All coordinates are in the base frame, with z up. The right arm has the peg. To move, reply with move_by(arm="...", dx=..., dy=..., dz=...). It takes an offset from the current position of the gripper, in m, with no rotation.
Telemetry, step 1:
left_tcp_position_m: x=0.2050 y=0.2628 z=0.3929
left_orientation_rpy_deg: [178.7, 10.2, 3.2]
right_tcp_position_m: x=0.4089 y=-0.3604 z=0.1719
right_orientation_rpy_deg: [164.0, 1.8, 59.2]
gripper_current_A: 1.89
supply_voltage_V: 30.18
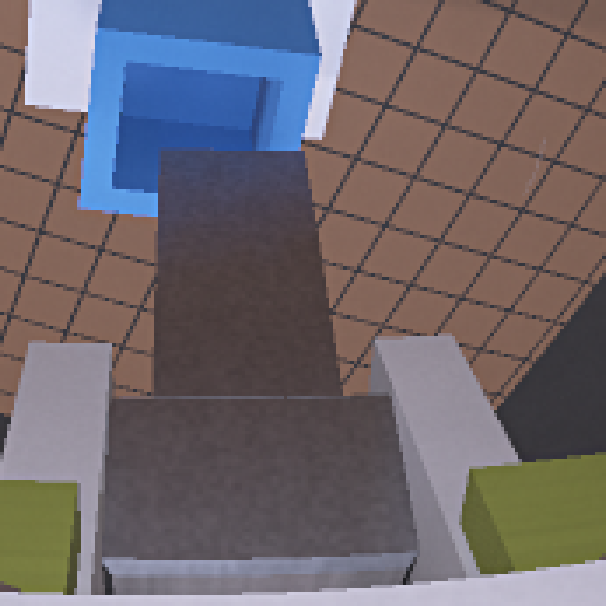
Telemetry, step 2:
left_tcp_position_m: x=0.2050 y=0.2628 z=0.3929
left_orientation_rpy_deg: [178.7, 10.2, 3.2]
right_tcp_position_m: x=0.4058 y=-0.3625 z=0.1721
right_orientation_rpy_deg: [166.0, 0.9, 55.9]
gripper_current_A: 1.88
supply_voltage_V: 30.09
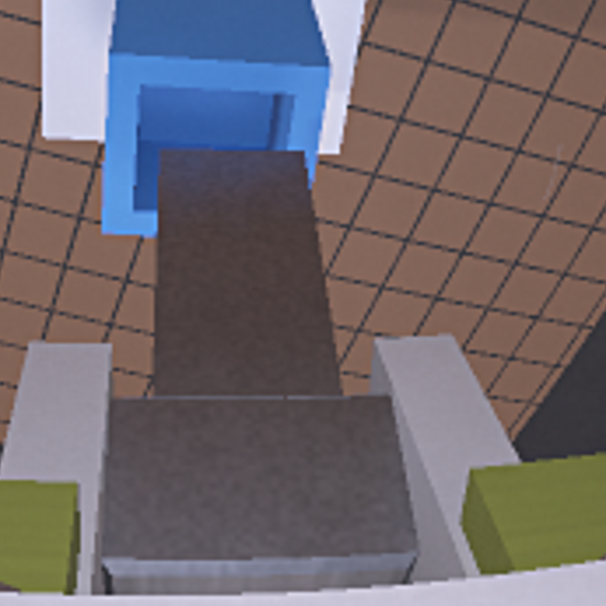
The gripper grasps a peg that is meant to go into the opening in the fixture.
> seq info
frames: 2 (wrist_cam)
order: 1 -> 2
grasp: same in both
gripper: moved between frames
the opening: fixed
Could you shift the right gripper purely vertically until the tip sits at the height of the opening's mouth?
move_by(arm="right", dx=0.0000, dy=0.0000, dz=-0.0096)
